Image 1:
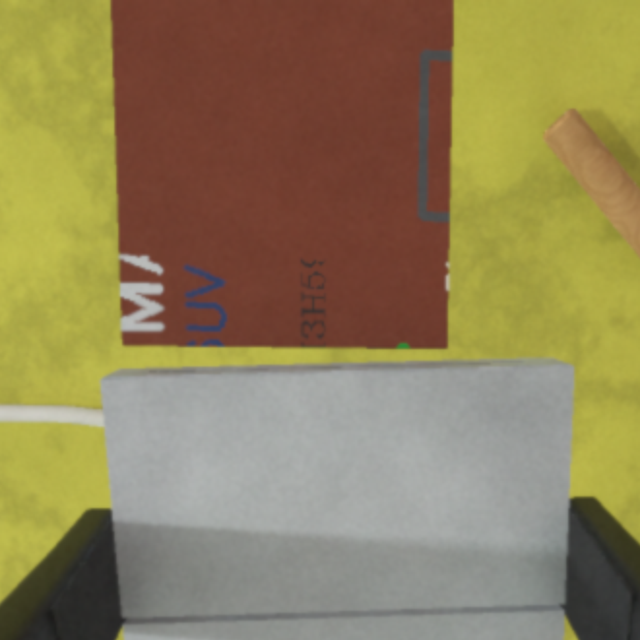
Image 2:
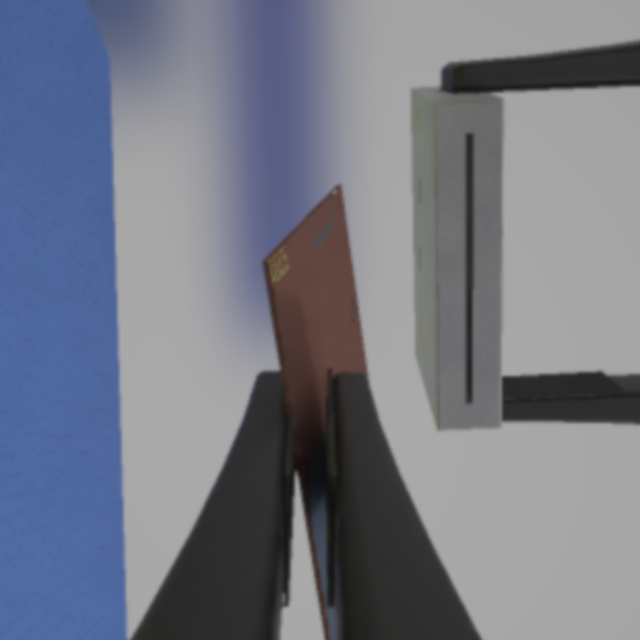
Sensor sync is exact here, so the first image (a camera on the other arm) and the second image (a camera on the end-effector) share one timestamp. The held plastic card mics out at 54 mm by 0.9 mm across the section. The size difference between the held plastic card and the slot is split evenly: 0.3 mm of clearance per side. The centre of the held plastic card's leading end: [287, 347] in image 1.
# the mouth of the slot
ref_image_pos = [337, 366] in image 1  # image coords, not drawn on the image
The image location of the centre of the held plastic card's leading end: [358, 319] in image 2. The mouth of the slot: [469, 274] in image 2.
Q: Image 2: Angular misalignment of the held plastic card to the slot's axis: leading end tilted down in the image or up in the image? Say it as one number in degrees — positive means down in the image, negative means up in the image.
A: +1
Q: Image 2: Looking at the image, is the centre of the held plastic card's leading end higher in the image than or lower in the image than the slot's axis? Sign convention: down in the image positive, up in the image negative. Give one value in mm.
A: +9.0
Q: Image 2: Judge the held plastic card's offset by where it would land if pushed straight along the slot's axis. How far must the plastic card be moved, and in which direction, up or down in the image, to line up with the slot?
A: 9.0 mm up
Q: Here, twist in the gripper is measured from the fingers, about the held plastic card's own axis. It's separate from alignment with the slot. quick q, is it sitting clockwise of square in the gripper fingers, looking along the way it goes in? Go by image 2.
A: no
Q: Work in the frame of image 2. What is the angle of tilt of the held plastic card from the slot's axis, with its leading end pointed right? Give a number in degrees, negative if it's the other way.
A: +7
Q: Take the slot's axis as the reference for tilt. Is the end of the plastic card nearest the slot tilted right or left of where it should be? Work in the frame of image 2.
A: right
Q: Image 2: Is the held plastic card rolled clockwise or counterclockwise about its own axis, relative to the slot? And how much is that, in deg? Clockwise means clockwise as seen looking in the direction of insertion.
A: Counterclockwise, 6 deg
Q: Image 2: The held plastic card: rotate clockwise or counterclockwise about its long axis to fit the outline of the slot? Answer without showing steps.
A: Clockwise
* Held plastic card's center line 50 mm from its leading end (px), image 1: [285, 23]
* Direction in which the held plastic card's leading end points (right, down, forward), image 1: [0.00, 0.99, 0.17]
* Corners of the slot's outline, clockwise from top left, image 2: [465, 138], [473, 137], [473, 399], [465, 400]
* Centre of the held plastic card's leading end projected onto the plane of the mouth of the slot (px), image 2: [358, 317]
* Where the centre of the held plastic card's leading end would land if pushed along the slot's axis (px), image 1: [288, 355]
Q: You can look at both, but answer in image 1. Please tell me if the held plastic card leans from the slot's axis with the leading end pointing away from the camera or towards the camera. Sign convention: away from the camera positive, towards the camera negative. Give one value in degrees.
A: -7
